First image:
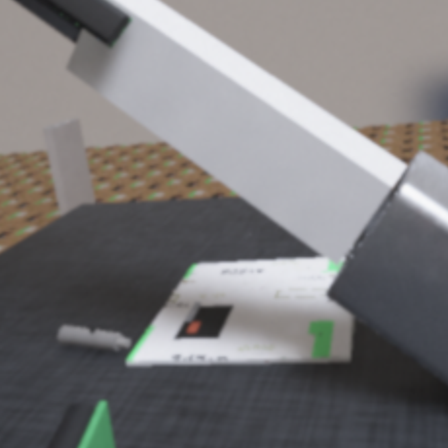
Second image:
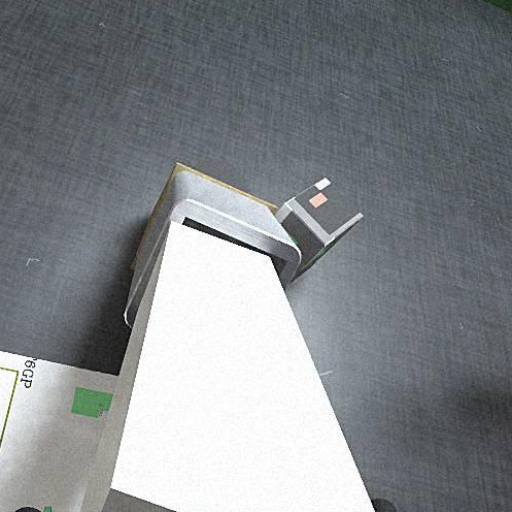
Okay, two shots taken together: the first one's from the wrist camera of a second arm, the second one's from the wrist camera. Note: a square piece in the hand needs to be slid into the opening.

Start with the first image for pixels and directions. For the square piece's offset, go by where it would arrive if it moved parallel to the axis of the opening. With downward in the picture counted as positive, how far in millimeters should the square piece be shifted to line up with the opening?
+1.2 mm
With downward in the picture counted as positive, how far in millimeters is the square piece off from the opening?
-1.2 mm
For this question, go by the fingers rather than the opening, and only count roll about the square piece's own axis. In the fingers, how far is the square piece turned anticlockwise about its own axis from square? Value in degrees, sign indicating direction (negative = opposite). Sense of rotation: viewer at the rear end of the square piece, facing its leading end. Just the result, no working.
-23
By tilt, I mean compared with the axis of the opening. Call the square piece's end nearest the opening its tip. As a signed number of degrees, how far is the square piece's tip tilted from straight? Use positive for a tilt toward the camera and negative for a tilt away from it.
+2°
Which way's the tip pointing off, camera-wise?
Toward the camera.
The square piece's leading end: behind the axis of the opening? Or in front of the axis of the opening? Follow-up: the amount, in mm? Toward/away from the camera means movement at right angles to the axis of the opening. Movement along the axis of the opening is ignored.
4.3 mm behind
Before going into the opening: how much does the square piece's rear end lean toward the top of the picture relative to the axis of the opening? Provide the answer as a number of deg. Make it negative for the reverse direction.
0
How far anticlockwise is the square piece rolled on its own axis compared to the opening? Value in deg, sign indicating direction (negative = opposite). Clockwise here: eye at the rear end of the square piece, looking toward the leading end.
4
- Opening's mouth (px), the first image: [374, 218]
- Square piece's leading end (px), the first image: [373, 213]
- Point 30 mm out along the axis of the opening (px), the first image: [312, 175]
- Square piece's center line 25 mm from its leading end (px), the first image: [323, 178]
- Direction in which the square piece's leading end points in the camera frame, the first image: [0.80, 0.55, -0.21]
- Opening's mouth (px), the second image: [212, 287]
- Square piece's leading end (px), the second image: [201, 285]
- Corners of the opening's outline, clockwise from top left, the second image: [185, 216], [287, 261], [238, 353], [141, 312]
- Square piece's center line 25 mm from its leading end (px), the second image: [201, 309]
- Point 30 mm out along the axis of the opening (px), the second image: [218, 318]
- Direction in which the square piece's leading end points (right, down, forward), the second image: [0.09, -0.29, 0.95]
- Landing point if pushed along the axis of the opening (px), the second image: [201, 284]
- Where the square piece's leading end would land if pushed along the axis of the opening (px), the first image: [376, 215]
